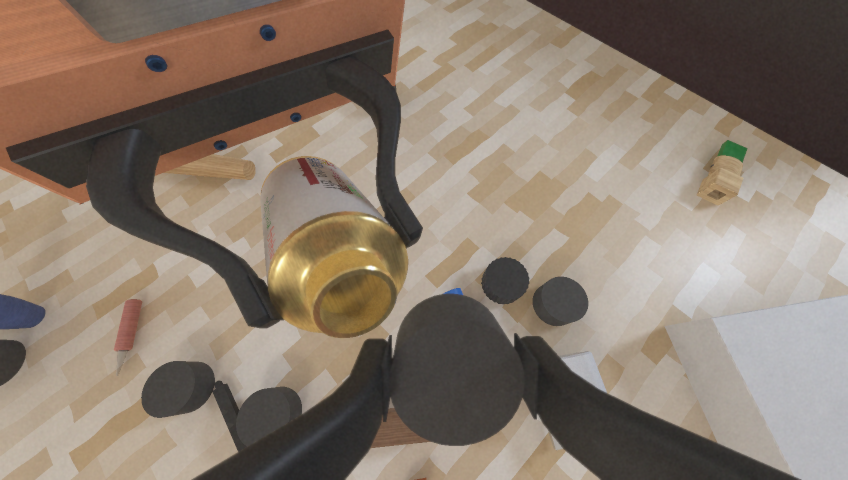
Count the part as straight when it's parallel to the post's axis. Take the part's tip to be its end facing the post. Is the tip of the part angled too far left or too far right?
Too far right
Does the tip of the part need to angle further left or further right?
Further left
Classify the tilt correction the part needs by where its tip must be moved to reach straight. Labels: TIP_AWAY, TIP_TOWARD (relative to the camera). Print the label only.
TIP_TOWARD
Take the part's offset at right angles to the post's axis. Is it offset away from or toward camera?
Away
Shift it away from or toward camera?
Toward
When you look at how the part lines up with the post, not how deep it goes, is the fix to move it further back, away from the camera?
No
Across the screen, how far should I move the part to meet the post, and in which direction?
17.7 mm to the left
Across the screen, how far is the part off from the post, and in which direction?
17.7 mm to the right
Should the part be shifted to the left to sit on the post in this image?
Yes
